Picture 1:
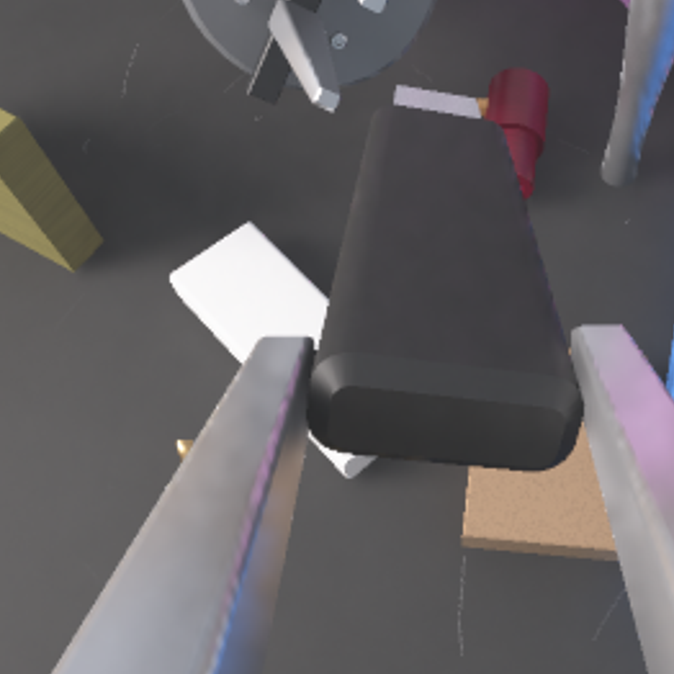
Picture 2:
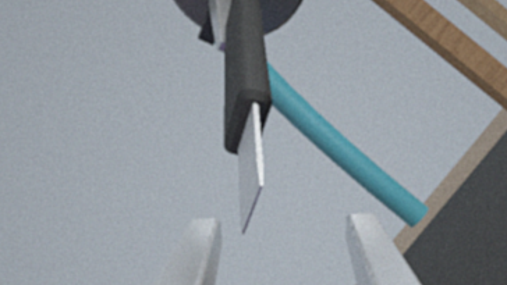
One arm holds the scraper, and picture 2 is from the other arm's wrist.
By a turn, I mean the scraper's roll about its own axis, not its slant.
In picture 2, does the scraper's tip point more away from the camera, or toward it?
Toward
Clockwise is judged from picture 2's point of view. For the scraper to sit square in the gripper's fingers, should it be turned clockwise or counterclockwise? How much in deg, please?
10° clockwise
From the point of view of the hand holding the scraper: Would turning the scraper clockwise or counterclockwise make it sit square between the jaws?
Counterclockwise
